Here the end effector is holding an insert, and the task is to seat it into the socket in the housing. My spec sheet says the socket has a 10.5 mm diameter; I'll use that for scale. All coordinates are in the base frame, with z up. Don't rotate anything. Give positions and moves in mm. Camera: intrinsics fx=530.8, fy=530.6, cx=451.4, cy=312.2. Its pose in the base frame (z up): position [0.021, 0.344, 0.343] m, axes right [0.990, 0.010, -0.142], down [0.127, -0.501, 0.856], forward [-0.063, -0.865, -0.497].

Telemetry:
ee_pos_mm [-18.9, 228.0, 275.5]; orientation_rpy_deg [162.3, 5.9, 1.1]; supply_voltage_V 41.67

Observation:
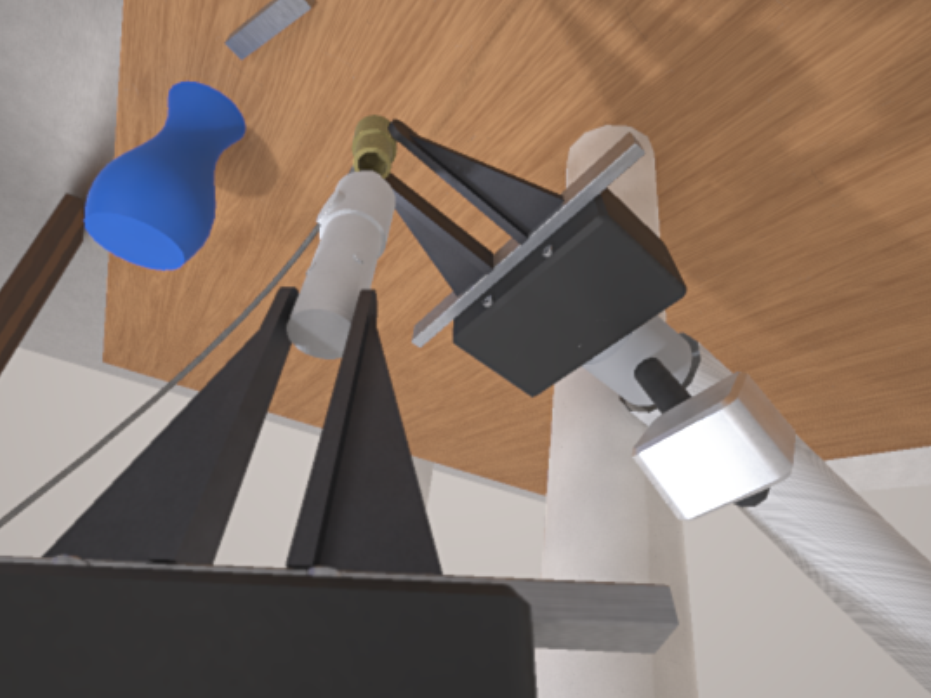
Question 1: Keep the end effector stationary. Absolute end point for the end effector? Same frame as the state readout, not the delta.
[-18.9, 228.0, 275.5]
